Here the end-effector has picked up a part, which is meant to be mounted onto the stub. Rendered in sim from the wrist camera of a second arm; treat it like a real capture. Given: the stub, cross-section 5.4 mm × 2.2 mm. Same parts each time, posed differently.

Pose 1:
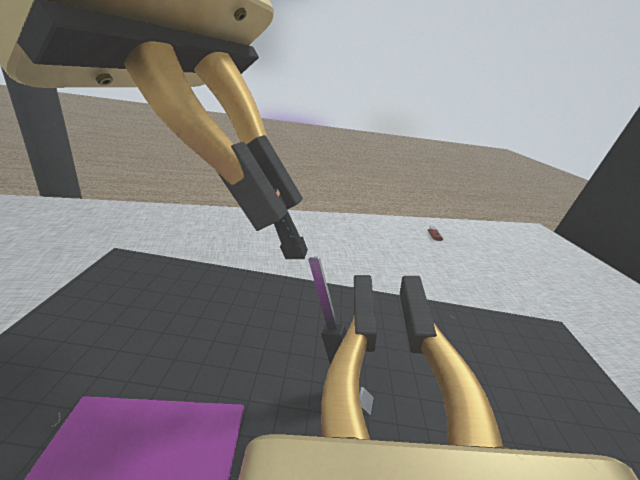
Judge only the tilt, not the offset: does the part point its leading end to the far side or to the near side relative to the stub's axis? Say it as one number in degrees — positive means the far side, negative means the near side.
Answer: 14
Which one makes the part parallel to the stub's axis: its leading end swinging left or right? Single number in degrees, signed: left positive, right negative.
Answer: 5
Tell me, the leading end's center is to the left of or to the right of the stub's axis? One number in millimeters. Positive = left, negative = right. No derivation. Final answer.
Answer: 7.5
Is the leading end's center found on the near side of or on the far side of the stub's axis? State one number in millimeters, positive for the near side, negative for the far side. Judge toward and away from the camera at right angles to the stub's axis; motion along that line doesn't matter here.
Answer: -4.3
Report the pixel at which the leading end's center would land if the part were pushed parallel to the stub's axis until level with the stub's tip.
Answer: [297, 257]
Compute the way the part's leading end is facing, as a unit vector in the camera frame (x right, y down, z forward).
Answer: [0.24, 0.75, 0.62]

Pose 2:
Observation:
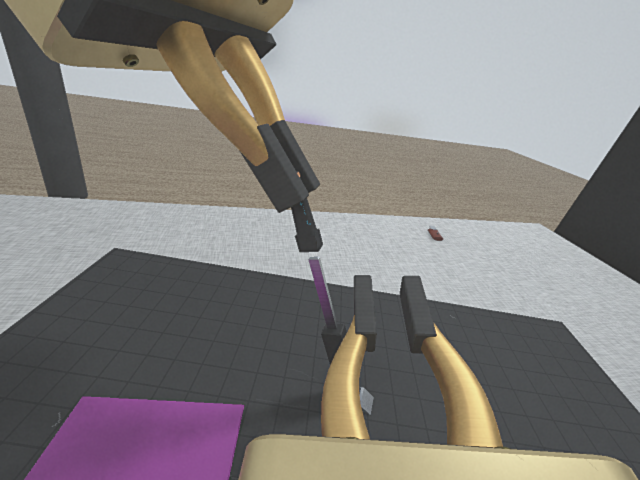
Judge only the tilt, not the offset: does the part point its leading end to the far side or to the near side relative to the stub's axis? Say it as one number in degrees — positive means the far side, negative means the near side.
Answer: 0
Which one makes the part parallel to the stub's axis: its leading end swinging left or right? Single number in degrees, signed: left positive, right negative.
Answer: 0
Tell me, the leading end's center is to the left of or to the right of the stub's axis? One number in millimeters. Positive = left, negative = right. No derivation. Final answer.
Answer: 0.0
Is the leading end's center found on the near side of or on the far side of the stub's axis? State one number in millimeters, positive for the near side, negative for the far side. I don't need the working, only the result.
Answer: 0.0
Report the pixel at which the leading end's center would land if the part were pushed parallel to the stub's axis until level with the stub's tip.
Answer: [313, 257]
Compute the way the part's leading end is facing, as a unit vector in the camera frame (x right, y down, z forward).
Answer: [0.22, 0.89, 0.41]

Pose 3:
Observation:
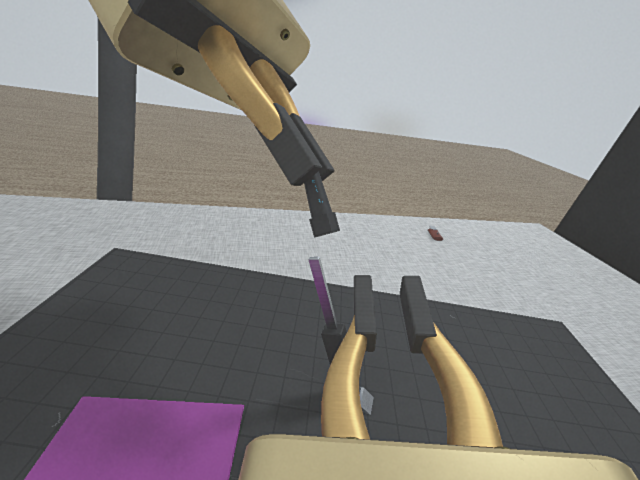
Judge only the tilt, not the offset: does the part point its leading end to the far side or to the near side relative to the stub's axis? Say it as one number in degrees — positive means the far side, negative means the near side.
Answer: -23
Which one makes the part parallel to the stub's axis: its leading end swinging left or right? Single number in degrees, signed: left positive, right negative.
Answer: 1
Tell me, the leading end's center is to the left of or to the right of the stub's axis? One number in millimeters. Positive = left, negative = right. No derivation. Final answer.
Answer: -8.5
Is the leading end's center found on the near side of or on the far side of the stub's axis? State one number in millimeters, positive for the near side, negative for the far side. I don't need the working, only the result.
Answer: 6.6
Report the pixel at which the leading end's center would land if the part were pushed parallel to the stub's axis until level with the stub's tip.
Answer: [333, 259]
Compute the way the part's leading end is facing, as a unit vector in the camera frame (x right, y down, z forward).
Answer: [0.26, 0.96, 0.03]

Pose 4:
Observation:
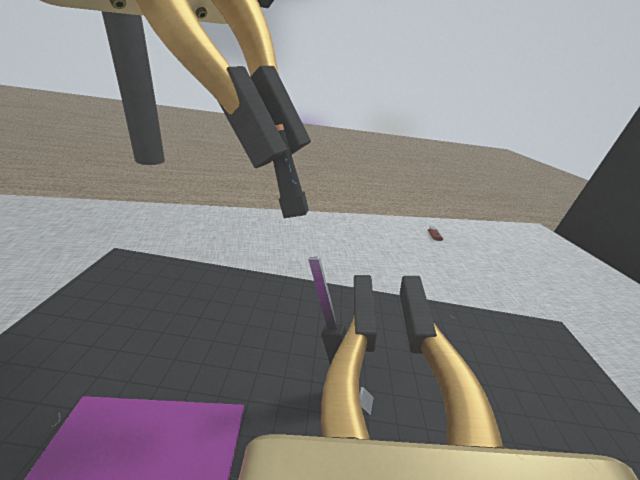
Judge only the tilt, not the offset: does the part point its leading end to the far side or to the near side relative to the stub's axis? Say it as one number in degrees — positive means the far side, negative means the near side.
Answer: -3
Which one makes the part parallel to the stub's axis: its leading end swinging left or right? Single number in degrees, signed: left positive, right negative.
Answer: -1
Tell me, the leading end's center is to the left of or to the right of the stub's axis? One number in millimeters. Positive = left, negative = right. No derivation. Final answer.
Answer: 2.4
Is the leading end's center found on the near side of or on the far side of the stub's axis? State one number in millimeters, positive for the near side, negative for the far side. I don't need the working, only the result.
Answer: 3.4
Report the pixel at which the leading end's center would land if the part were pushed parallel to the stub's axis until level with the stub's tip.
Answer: [309, 261]
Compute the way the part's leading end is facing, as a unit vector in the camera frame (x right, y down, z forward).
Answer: [0.20, 0.91, 0.37]
